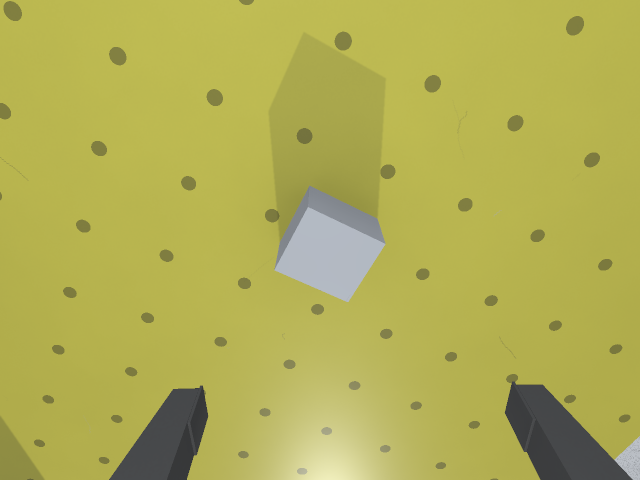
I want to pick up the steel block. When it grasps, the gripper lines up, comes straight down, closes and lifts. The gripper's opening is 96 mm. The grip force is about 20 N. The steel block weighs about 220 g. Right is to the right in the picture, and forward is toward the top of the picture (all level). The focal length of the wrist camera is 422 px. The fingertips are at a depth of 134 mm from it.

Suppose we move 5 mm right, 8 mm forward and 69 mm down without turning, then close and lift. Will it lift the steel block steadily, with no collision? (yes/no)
no

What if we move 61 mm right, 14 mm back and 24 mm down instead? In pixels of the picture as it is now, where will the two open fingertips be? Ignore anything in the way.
[383, 378] and [633, 375]

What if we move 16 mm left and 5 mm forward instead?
[153, 389] and [459, 386]

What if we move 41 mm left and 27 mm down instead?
[115, 345] and [370, 342]

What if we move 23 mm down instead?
[220, 352] and [483, 349]

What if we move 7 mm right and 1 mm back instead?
[228, 403] and [529, 400]

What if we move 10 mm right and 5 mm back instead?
[238, 413] and [535, 409]

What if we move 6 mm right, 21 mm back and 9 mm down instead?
[235, 426] and [503, 423]

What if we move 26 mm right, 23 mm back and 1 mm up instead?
[290, 452] and [573, 449]
